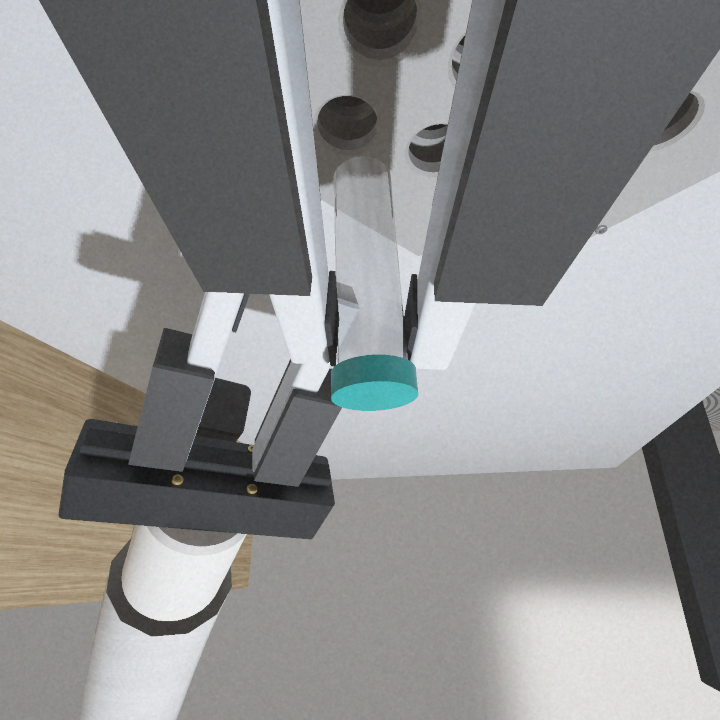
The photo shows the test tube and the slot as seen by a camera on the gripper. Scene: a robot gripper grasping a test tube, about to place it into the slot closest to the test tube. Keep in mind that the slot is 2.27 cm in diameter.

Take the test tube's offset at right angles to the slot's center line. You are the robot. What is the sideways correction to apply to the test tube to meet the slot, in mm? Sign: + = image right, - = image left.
-5 mm
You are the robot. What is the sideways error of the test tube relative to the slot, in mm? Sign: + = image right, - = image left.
+5 mm
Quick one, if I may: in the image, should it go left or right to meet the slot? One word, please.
left
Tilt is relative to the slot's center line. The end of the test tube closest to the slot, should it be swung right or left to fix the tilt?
It should be swung right.
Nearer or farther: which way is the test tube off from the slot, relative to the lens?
Nearer
